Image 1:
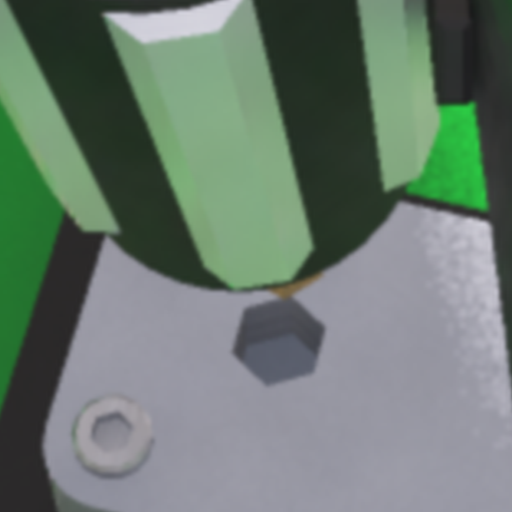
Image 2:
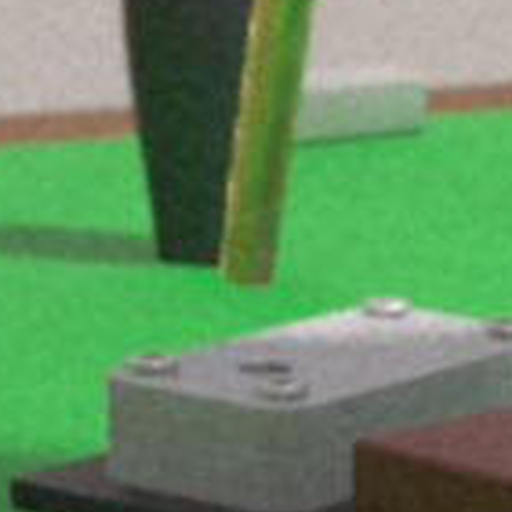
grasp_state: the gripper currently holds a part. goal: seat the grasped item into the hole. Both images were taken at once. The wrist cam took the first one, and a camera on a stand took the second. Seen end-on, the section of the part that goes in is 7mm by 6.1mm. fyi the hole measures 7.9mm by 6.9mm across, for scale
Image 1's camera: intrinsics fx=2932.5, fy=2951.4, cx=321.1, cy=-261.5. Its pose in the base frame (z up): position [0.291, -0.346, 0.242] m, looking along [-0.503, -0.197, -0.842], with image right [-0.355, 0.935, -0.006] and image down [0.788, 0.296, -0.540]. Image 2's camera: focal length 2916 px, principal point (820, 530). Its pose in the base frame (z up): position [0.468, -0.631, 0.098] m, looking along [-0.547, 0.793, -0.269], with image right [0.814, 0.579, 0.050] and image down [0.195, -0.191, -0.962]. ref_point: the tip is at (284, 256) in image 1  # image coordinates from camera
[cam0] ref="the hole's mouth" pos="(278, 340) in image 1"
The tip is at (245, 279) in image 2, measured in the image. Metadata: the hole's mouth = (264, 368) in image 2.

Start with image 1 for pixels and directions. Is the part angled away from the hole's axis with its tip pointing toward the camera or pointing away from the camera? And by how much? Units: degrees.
away, 10°
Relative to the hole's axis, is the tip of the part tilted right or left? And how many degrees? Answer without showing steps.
right, 3°
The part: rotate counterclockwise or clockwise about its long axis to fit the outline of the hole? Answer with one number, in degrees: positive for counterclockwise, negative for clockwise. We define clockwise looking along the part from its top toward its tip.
-15
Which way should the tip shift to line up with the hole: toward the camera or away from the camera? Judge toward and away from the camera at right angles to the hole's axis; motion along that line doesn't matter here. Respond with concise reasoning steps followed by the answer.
Image 1: tip at (284, 256), hole at (278, 340)
Image 2: tip at (245, 279), hole at (264, 368)
Let g be the gap along the axis, d the offset away from image 1's camera, and s the offset to the right in image 1
s ≈ 0.8 mm
In image 1 it looks 6.4 mm out along the axis: 0.36 g + 0.93 d = 6.4
In image 2 it looks 10.9 mm out along the axis: 0.98 g + 0.08 d + 0.2 s = 10.9
Solving: g = 10.7 mm, d = 2.7 mm
So: toward
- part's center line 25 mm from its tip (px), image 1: (261, 174)
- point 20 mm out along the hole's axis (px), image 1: (273, 241)
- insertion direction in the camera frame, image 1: [0.01, 0.54, 0.84]
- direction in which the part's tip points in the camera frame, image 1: [0.05, 0.39, 0.92]
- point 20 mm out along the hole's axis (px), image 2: (264, 207)
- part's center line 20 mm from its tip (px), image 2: (267, 122)
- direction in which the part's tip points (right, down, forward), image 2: [-0.20, 0.92, 0.35]
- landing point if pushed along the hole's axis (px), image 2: (246, 365)
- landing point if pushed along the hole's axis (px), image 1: (287, 308)
